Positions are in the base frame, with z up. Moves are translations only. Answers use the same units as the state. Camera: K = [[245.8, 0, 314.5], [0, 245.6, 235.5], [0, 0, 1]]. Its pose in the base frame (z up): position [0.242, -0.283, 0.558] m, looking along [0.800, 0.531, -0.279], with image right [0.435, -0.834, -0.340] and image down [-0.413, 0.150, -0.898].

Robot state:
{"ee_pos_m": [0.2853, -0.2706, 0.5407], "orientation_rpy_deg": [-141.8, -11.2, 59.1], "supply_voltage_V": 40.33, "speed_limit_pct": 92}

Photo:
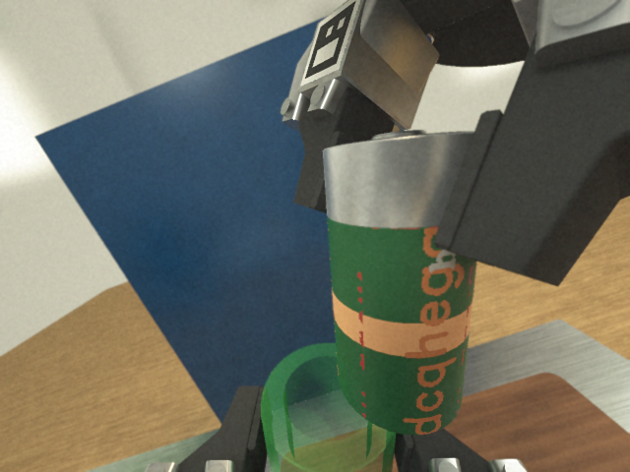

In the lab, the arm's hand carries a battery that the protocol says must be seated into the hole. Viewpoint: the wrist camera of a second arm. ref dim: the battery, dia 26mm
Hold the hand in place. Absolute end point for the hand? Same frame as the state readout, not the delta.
[0.2853, -0.2706, 0.5407]

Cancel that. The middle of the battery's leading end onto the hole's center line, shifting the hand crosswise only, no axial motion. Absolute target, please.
[0.2890, -0.2524, 0.5457]
